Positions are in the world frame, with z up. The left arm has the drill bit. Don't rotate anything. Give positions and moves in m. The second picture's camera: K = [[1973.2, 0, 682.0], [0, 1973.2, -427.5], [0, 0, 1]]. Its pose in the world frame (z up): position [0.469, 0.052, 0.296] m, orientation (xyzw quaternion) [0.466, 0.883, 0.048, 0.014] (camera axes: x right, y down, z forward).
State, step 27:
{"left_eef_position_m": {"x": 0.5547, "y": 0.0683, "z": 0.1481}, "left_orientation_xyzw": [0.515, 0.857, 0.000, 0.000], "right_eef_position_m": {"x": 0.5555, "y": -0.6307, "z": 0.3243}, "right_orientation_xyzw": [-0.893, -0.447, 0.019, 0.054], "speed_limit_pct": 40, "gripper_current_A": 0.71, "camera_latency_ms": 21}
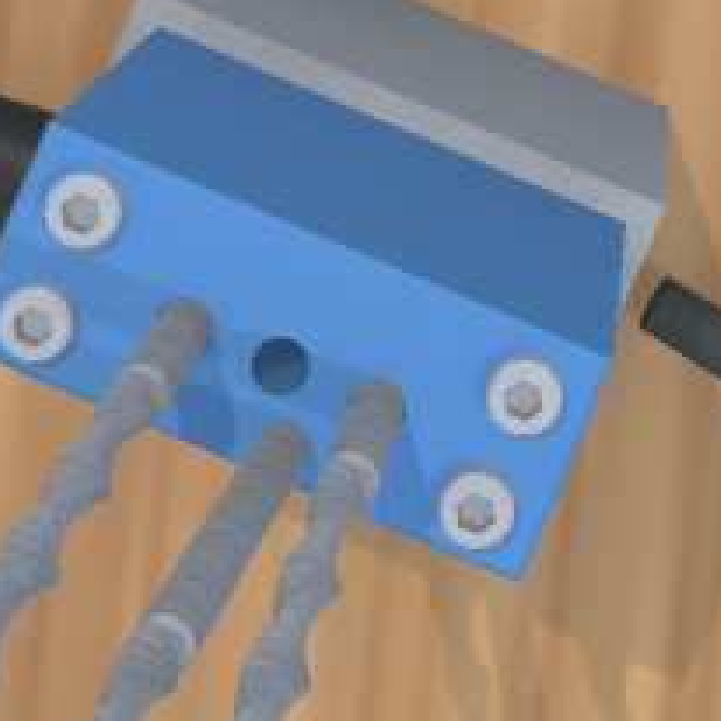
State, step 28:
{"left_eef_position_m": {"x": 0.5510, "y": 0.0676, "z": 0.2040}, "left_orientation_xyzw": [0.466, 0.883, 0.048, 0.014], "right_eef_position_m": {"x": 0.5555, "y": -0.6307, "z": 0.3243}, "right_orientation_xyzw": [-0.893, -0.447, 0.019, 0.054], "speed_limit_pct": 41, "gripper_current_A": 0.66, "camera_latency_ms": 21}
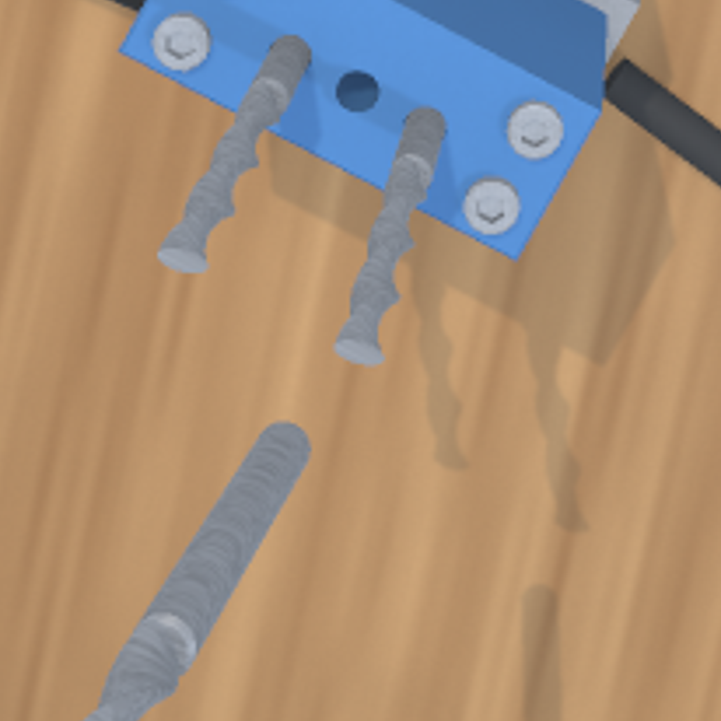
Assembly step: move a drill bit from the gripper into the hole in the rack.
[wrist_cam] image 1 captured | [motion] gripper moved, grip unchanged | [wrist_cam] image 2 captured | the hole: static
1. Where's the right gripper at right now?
{"x": 0.5555, "y": -0.6307, "z": 0.3243}
